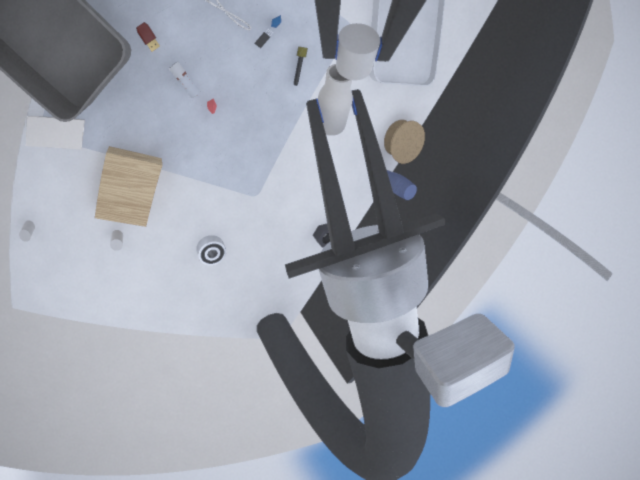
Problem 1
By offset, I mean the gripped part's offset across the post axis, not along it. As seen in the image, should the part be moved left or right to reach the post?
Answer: Left

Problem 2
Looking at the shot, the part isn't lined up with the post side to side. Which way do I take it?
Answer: Left

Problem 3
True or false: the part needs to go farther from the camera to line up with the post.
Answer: False

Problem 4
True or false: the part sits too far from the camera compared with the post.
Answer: True

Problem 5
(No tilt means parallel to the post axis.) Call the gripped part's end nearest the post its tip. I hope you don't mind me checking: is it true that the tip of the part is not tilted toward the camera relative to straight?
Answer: Yes

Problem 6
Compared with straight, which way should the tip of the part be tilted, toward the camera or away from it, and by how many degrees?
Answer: Toward the camera, 10°

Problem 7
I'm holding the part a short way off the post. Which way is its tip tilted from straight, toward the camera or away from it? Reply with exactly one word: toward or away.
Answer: away
